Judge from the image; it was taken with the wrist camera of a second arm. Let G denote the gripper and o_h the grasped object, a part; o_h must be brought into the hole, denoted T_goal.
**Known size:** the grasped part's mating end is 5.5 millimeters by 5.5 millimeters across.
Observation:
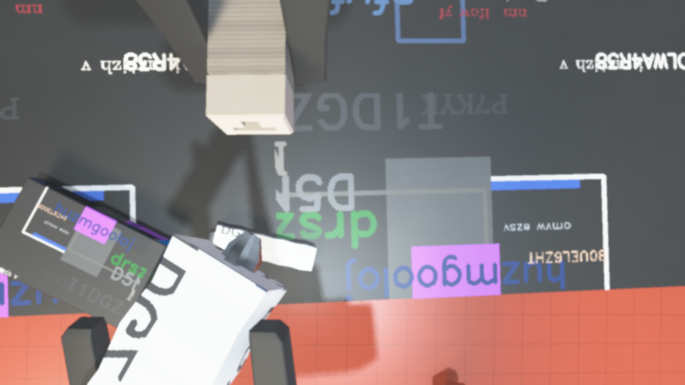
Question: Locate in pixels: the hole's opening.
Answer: (252, 126)
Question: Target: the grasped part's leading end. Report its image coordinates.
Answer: (252, 234)
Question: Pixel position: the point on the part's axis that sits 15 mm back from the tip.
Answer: (199, 323)
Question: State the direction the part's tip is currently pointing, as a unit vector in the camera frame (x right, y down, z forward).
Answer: [0.50, -0.86, 0.08]
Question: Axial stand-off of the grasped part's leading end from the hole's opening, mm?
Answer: 15.4 mm
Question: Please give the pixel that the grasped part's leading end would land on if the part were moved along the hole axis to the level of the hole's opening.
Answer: (253, 131)
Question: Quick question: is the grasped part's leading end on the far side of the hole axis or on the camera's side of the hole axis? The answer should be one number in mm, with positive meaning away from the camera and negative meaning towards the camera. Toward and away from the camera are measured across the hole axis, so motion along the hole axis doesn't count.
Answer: 3.4
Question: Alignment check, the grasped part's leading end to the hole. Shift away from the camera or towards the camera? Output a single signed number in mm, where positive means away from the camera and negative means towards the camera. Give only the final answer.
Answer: -3.4
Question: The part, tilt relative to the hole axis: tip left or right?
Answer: right
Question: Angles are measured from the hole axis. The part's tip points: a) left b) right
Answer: b
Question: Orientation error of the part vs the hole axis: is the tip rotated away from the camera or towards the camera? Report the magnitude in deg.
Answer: 6° towards
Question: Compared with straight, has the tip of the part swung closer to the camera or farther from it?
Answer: closer
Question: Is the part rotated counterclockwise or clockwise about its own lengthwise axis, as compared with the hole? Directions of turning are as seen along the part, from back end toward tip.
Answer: counterclockwise
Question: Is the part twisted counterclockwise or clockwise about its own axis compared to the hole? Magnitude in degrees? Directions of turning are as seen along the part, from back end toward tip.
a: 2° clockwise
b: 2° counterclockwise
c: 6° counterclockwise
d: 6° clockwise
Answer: c
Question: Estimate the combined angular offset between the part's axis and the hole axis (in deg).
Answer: 30
